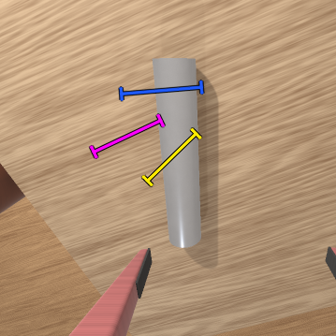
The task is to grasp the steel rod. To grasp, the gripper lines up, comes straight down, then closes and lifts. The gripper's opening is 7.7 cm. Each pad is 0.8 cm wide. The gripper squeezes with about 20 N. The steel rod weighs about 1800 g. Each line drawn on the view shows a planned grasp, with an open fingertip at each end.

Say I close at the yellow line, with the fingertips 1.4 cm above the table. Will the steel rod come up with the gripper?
No
